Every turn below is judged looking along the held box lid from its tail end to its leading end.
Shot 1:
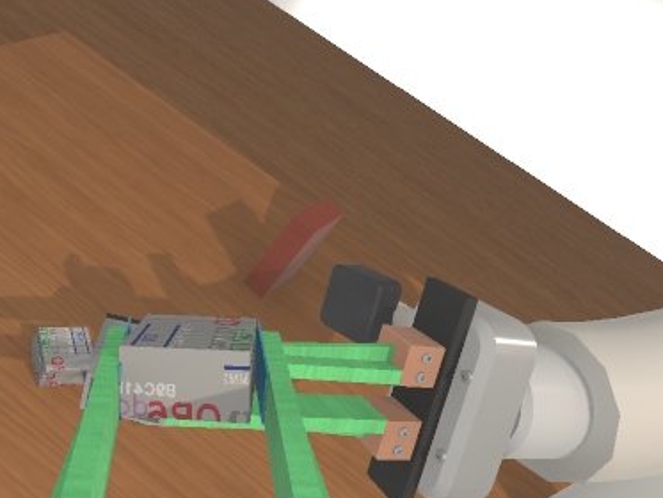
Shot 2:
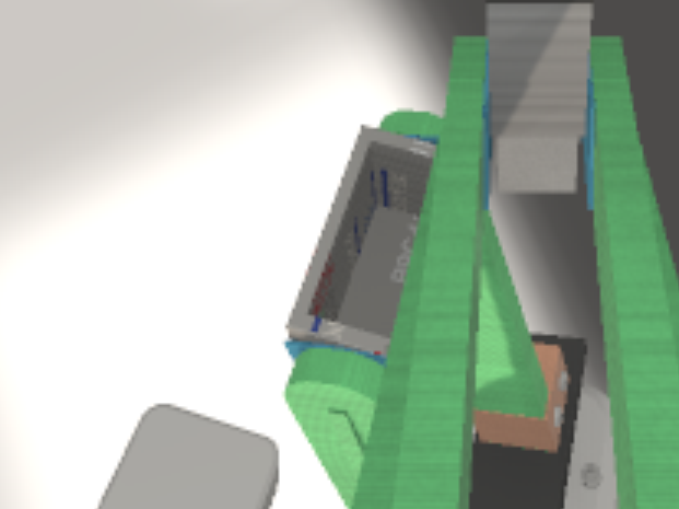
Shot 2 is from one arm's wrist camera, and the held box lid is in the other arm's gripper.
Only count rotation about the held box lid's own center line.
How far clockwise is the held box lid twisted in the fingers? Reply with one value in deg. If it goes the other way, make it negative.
-2
